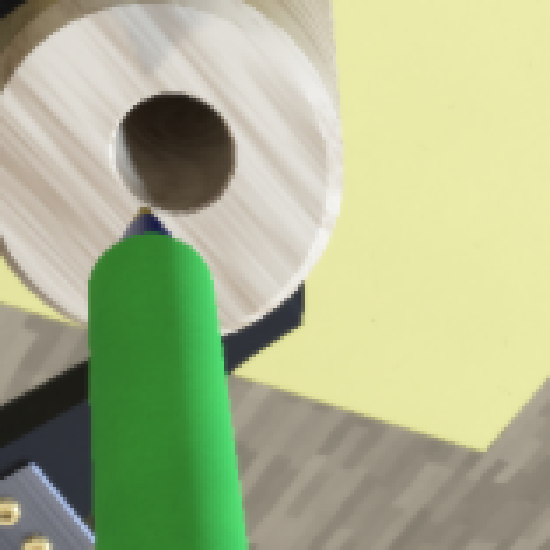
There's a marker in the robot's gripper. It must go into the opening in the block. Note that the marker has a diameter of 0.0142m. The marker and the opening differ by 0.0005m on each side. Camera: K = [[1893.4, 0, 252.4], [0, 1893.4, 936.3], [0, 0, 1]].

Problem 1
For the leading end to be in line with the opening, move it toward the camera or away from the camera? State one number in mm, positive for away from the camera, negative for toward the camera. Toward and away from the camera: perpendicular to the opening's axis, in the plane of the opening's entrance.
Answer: +1.1
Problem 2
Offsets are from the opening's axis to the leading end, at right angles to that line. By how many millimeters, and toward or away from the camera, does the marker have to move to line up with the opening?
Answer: 1.1 mm away from the camera.
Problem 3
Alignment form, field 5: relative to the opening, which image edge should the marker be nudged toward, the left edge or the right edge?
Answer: Right edge
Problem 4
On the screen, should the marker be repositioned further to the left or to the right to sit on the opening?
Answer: It should be repositioned further to the right.
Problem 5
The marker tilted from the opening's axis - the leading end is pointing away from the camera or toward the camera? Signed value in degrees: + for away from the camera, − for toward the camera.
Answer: +1
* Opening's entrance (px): (173, 154)
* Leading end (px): (144, 211)
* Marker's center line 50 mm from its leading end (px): (162, 438)
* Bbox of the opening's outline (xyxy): [113, 94, 232, 212]
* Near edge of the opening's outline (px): (178, 94)
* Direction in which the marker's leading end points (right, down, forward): [-0.08, -0.72, 0.69]
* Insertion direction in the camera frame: [0.00, -0.73, 0.69]
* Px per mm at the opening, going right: 8.0
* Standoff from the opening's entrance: 18.6 mm
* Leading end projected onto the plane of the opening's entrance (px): (150, 143)
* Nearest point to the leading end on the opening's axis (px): (168, 223)
